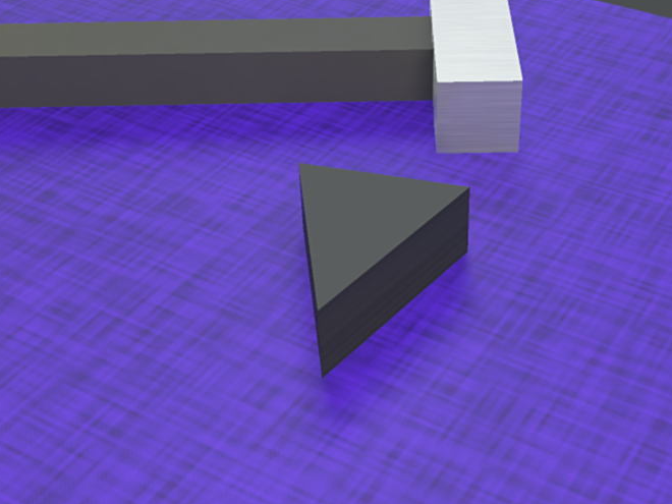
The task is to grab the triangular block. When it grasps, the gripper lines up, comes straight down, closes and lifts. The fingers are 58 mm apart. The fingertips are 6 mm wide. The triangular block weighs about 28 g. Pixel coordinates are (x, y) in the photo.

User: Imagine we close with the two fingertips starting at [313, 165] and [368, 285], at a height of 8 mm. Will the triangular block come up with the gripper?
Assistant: No
